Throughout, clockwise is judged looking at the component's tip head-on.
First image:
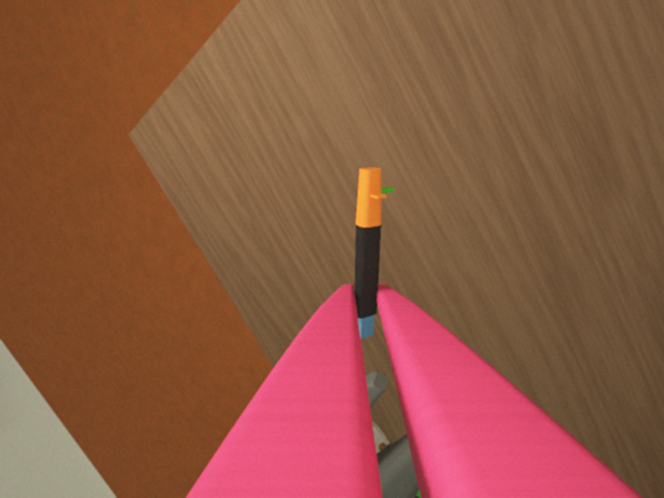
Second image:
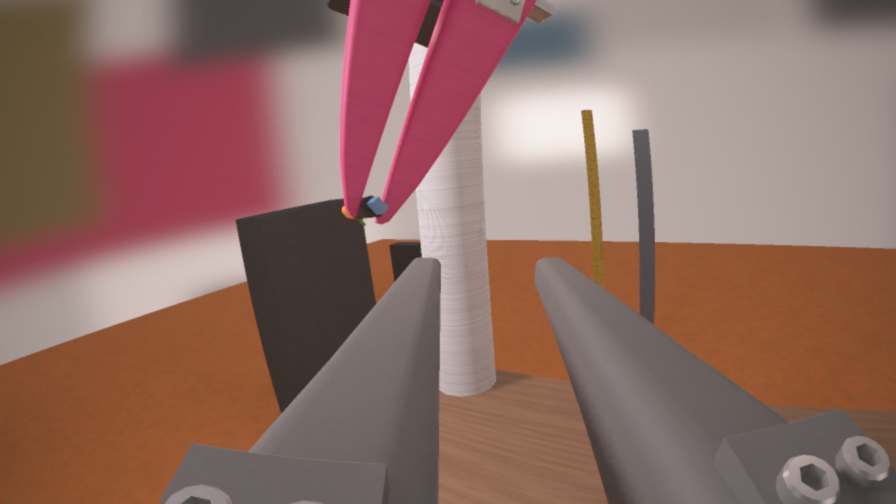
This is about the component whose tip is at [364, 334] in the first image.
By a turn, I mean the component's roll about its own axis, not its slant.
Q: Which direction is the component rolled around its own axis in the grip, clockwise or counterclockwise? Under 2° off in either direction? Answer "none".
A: Clockwise
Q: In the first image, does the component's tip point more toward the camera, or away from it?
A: Away
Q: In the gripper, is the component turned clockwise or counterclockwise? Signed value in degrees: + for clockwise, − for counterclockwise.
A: 30
